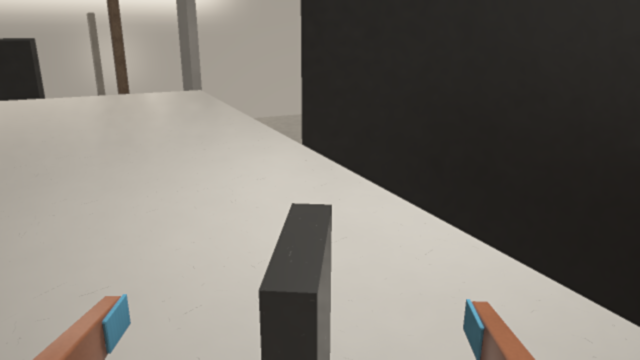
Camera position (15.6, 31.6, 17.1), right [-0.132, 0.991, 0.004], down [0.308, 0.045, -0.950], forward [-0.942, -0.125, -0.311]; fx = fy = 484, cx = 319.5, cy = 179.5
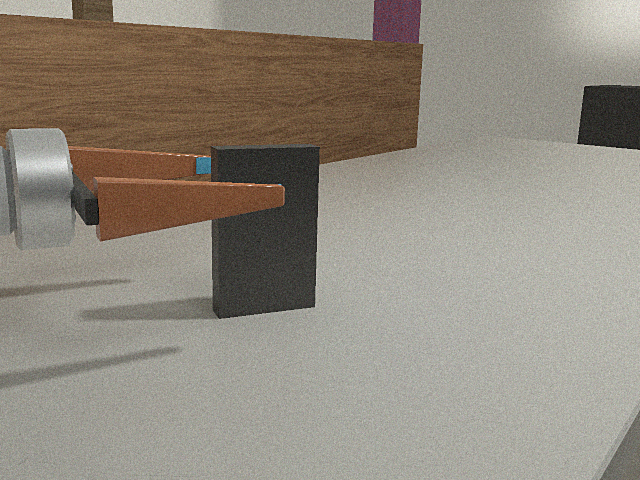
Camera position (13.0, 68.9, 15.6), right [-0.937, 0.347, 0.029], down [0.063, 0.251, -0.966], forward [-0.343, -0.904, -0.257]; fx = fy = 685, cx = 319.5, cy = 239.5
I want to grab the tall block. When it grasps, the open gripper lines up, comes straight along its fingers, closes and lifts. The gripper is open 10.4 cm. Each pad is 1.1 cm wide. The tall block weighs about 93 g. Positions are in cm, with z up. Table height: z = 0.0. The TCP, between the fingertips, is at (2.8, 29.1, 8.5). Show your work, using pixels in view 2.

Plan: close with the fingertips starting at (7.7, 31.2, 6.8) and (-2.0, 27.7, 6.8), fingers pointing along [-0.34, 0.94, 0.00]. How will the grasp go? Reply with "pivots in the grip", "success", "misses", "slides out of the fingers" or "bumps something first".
Open fingertips: (169, 218) and (312, 198)
Their height above the table: 6.8 cm
Way in: clear.
The fingers overlap it by 1.5 cm from their tips.
They meet a corner or a slope.
That's too steep for friction to hold.
Answer: slides out of the fingers
